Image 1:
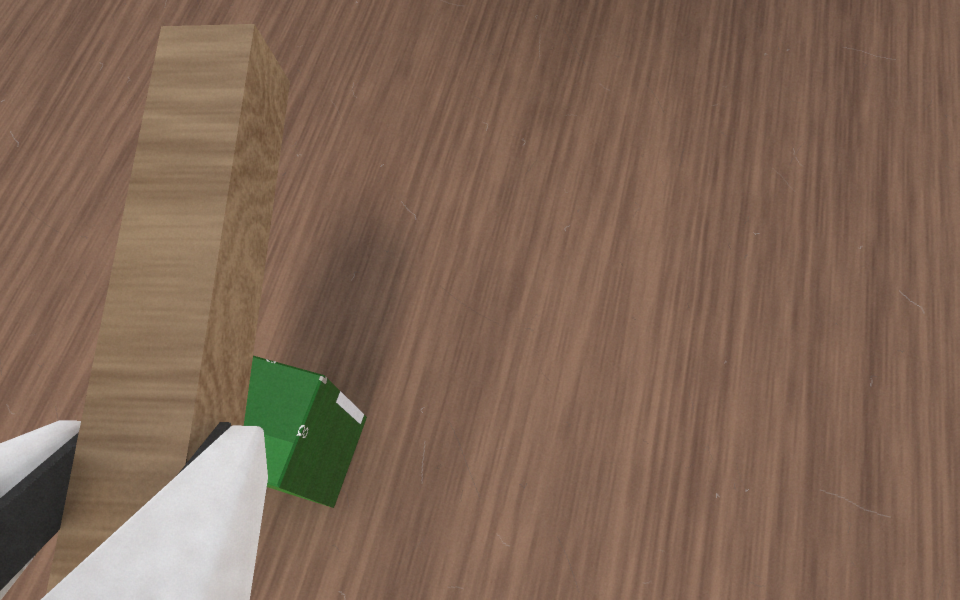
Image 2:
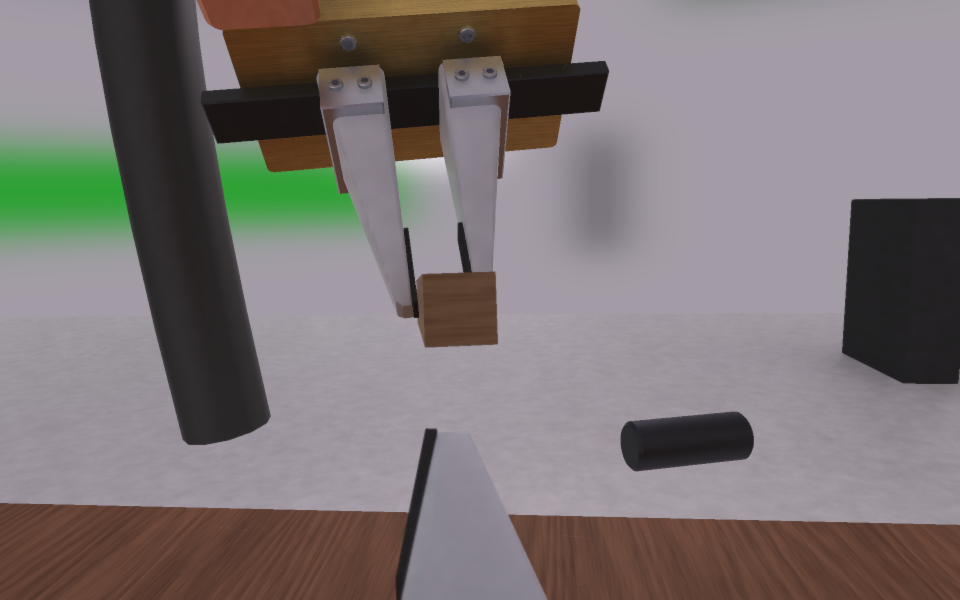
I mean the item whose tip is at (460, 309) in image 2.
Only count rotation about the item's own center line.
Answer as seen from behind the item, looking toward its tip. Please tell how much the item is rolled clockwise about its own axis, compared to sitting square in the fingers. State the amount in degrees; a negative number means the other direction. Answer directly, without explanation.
-4.5
